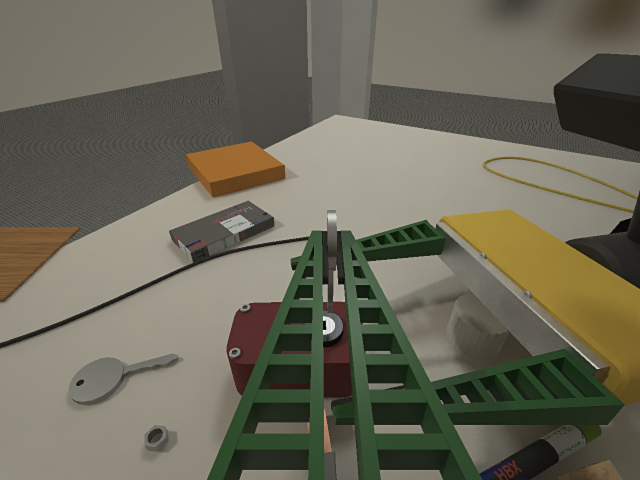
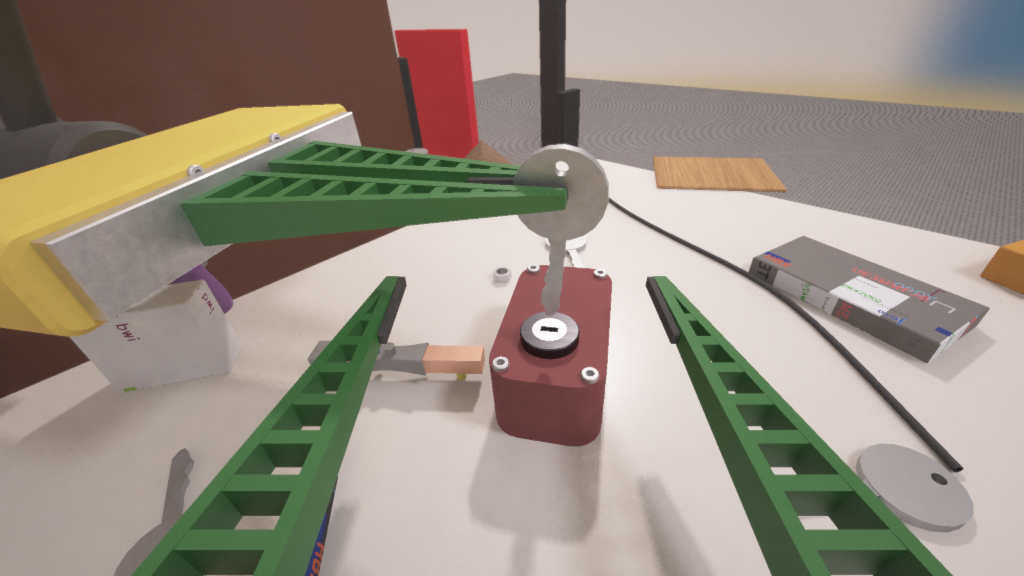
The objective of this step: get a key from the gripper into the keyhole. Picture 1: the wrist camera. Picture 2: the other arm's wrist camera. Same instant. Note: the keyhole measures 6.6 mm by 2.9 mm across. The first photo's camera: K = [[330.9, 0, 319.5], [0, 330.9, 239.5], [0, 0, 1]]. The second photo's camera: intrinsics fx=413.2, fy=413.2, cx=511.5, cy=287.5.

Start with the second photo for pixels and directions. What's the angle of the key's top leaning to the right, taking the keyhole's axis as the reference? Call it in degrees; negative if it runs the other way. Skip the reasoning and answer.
+4

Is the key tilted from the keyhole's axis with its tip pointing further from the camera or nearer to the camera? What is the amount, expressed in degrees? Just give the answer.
Further, 1°

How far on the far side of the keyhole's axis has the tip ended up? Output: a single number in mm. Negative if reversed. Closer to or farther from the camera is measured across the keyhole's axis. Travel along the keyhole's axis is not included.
-3.4

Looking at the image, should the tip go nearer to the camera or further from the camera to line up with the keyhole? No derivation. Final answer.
Further

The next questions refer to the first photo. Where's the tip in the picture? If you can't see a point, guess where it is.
(330, 311)

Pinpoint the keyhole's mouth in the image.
(323, 325)

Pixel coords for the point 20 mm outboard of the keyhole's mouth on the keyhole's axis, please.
(323, 298)

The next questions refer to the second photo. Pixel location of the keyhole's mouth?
(549, 329)

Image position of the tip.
(549, 313)

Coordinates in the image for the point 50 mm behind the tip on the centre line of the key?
(561, 171)

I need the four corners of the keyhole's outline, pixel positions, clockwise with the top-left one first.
(541, 325), (559, 327), (557, 332), (539, 330)

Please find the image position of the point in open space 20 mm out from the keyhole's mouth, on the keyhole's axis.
(549, 283)

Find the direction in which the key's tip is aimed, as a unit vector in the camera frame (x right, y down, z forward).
[-0.02, 0.81, 0.59]

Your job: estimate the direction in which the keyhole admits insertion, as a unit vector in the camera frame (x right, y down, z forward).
[0.06, 0.82, 0.57]

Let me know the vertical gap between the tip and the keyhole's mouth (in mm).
10.1 mm

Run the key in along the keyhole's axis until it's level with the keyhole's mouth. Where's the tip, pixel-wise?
(549, 335)

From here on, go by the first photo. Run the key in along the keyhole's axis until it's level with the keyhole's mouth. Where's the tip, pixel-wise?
(329, 324)

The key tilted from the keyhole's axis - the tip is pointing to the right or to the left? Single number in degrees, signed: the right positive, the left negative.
0
